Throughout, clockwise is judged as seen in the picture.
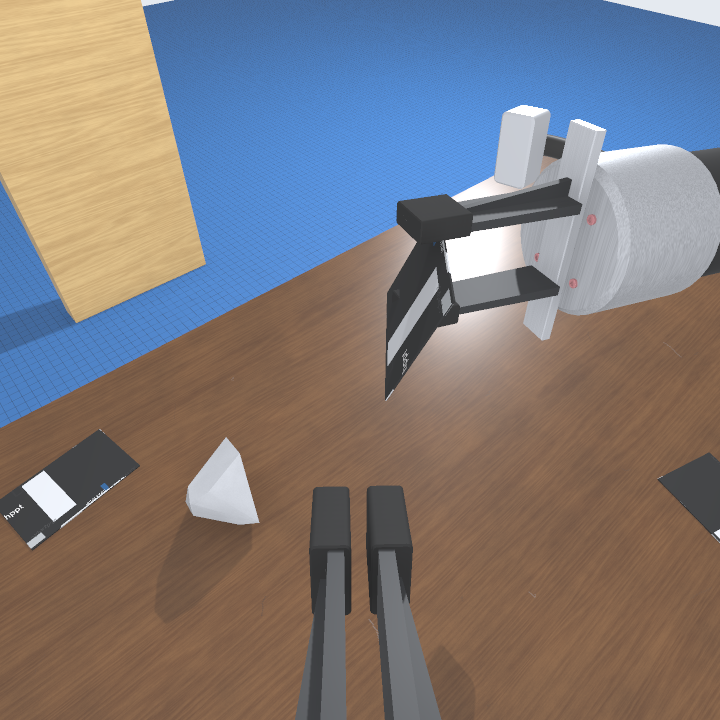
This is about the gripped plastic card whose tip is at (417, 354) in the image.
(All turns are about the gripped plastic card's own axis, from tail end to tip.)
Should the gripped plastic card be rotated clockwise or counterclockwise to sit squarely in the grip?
counterclockwise
